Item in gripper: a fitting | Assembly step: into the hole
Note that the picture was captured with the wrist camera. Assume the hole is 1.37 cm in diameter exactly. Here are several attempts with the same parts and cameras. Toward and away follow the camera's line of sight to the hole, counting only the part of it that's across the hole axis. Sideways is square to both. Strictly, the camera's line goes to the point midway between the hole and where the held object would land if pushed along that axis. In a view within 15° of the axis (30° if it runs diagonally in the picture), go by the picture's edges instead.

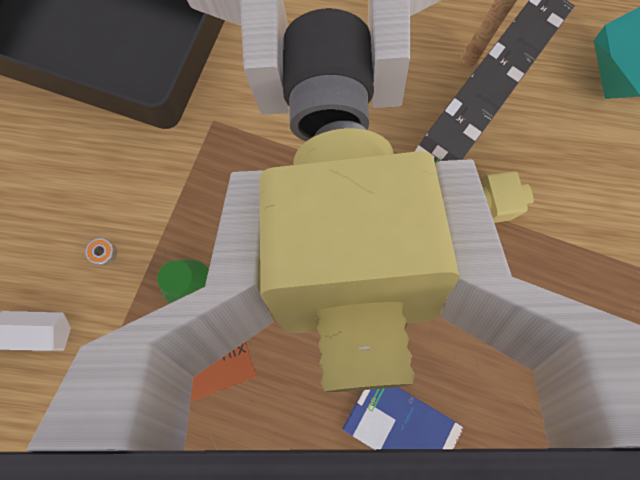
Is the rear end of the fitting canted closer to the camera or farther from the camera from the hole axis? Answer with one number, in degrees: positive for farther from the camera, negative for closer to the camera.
-11

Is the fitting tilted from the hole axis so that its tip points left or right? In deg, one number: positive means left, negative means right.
+3

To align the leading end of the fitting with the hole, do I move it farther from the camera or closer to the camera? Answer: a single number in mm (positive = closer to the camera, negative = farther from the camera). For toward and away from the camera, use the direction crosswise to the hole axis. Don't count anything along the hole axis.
-0.1
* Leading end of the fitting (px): (340, 139)
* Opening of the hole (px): (329, 126)
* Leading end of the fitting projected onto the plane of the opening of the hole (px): (340, 125)

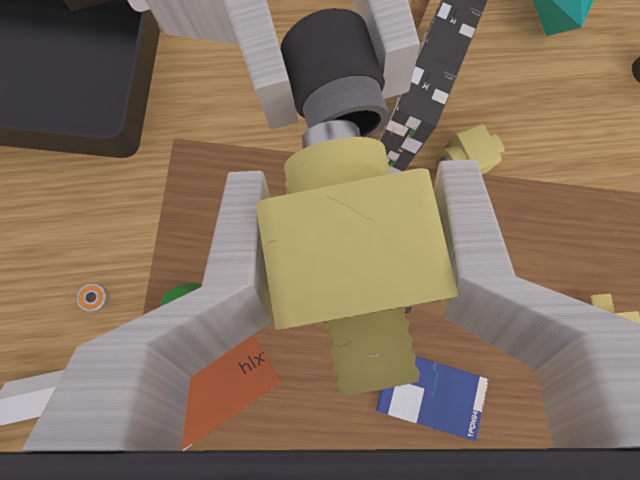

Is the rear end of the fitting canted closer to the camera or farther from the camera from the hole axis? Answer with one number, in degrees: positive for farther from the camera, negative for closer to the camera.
+1

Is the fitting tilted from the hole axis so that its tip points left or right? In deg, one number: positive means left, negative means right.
-5

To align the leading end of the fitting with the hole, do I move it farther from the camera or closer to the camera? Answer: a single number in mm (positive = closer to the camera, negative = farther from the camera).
-3.1
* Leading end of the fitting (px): (329, 133)
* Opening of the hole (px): (349, 128)
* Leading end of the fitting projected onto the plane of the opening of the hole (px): (327, 129)

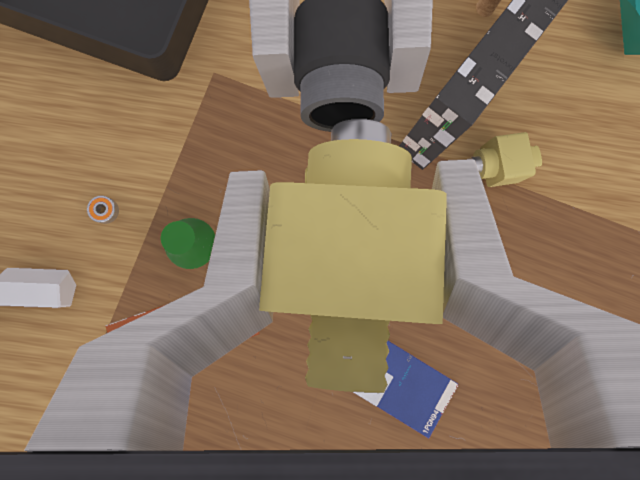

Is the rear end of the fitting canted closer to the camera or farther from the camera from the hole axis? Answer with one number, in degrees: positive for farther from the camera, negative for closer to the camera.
0

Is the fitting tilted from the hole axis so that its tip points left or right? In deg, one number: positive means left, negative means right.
-4
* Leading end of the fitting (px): (361, 131)
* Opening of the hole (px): (342, 116)
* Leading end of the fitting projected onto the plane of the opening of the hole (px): (360, 116)

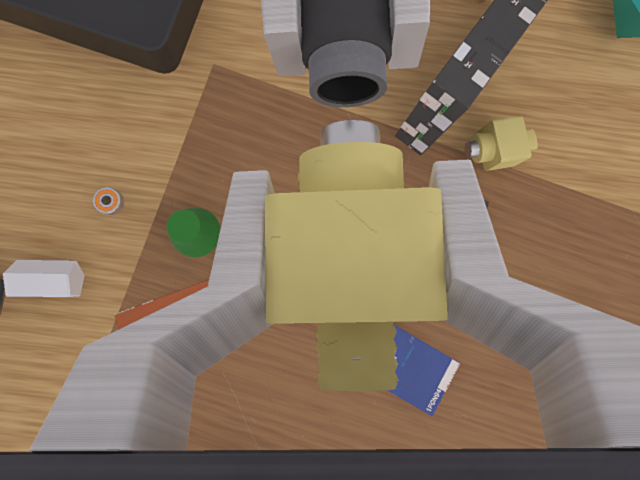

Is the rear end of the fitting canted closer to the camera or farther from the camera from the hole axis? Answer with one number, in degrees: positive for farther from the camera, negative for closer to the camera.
+1

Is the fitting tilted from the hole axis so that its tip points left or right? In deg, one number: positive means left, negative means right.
0

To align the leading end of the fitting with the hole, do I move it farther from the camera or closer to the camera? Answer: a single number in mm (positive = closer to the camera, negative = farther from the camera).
-6.4
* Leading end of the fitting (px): (349, 130)
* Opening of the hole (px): (348, 90)
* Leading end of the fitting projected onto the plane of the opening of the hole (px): (347, 77)

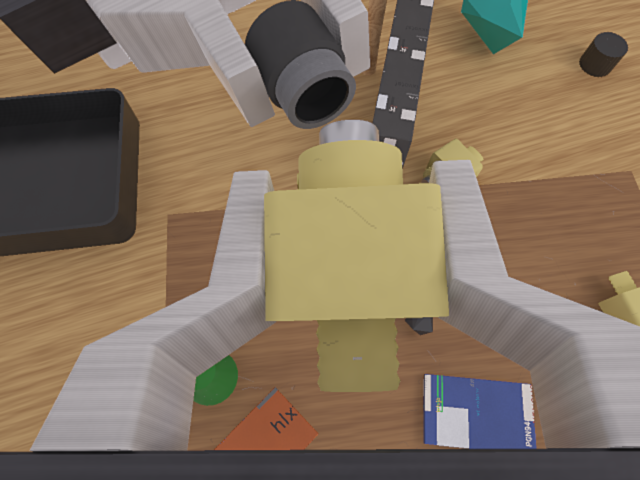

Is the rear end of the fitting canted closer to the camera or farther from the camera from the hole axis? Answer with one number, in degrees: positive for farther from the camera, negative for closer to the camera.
+7

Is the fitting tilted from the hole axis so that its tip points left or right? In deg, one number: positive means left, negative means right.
-28

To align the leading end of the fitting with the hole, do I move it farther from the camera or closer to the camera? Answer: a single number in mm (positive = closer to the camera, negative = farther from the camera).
-4.9
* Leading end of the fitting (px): (348, 131)
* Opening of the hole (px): (322, 101)
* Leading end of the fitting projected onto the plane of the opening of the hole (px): (320, 87)
